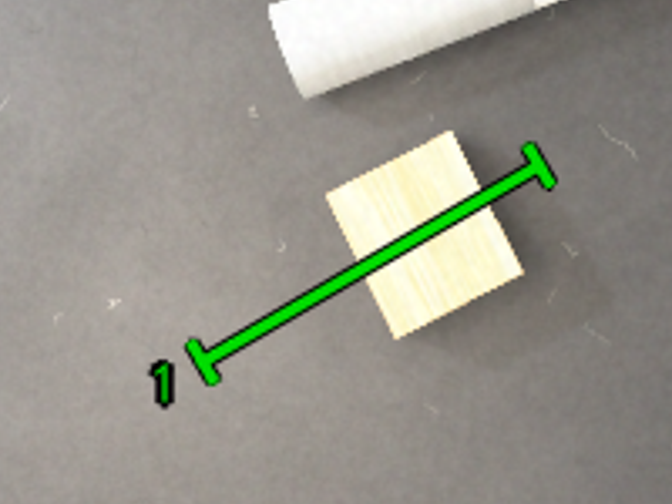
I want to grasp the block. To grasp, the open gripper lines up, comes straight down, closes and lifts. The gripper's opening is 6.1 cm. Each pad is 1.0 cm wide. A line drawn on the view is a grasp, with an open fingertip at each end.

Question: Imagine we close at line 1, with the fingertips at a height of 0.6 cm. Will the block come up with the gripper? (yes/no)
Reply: yes
